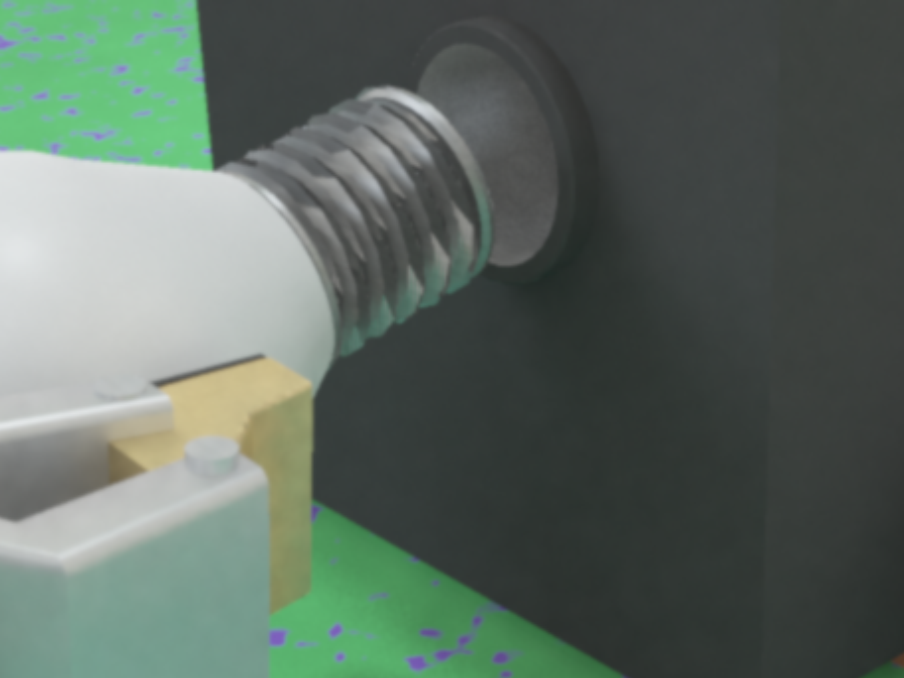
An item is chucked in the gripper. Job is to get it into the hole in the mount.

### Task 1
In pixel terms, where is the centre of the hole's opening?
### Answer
[483, 156]

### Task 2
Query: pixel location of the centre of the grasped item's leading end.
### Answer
[425, 182]

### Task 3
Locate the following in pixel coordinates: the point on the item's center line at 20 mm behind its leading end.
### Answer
[297, 255]

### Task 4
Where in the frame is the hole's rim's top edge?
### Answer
[451, 46]

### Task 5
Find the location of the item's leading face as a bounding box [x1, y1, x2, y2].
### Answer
[359, 90, 494, 271]

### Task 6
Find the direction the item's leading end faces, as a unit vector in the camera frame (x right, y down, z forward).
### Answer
[0.68, -0.49, 0.55]

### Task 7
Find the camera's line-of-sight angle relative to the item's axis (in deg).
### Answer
57

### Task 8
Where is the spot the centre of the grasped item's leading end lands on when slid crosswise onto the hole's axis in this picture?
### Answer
[418, 175]

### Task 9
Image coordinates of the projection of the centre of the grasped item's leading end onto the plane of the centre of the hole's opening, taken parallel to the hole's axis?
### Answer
[490, 163]

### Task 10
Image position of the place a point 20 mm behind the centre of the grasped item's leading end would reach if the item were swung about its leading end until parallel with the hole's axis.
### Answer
[286, 223]

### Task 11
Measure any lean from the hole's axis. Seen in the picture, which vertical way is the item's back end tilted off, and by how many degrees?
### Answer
Down, 11°

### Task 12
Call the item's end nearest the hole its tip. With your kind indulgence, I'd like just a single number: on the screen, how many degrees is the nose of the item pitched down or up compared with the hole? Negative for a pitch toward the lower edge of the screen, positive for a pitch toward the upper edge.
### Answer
+11°

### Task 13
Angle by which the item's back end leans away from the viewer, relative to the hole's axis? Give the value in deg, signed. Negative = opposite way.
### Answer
2

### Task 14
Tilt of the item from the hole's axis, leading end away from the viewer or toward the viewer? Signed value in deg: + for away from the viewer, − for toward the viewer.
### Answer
-2
